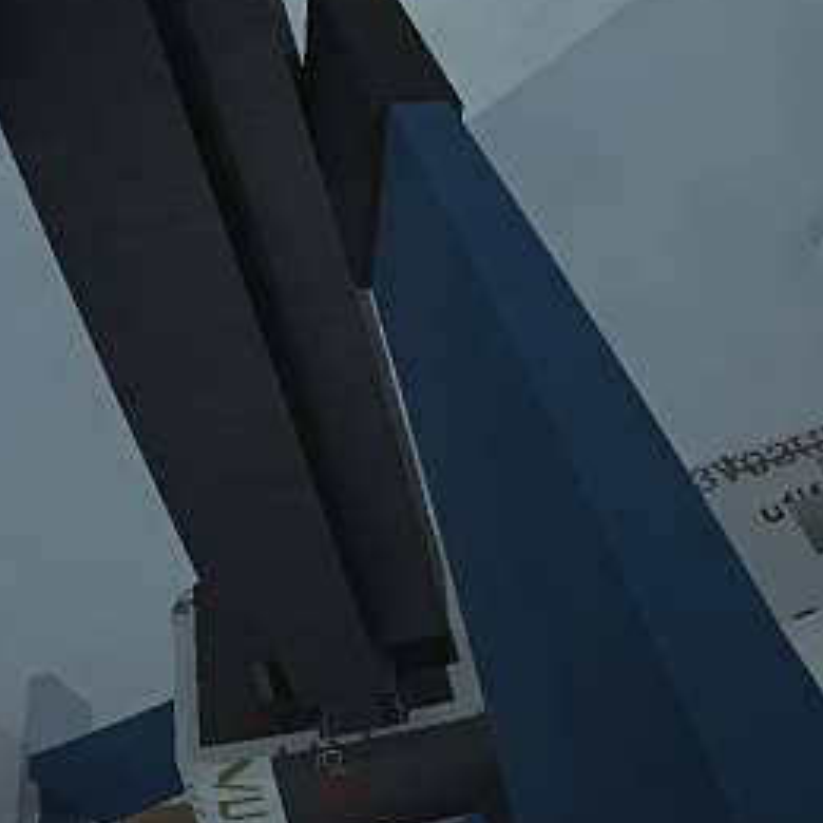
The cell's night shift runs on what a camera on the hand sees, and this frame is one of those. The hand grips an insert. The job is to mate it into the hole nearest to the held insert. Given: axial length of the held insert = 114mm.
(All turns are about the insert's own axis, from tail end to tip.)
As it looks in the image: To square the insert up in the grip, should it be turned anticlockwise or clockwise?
Anticlockwise
